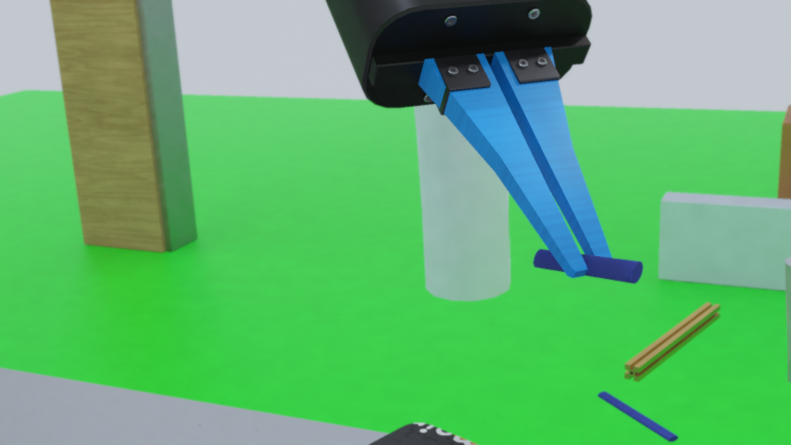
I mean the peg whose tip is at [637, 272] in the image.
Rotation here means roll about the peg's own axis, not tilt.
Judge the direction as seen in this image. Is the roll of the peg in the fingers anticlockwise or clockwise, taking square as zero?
clockwise

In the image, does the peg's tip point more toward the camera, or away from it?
toward

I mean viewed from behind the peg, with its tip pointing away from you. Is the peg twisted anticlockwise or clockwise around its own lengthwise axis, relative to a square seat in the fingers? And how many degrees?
anticlockwise, 29°
